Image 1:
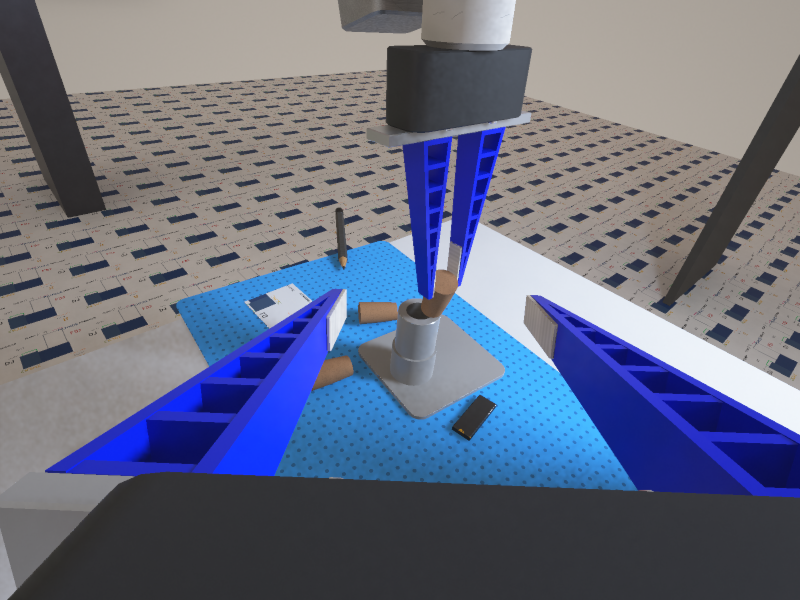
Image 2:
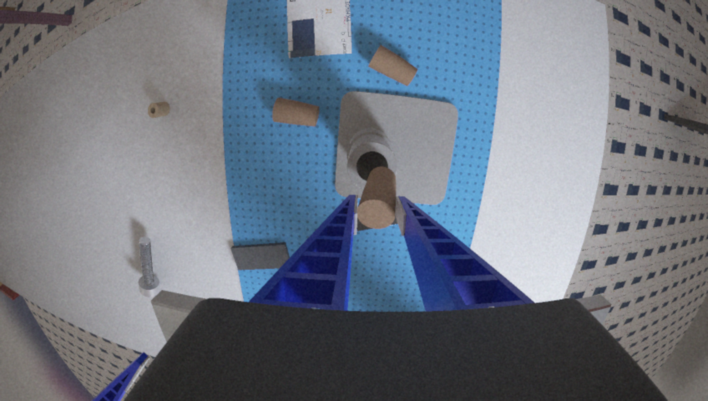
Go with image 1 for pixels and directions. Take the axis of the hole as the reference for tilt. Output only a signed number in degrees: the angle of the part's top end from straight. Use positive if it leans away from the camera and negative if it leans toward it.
-19.3
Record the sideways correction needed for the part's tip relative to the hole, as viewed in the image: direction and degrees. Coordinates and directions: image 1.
Right, 7.8°
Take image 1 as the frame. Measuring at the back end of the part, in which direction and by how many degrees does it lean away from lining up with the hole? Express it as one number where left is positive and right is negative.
-7.8°
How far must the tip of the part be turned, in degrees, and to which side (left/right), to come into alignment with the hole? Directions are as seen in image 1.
7.8 degrees, right
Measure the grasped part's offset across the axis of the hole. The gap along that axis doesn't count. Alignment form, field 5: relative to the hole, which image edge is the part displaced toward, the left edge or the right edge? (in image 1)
Right edge
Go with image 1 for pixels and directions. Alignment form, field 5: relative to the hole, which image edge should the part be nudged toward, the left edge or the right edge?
Left edge
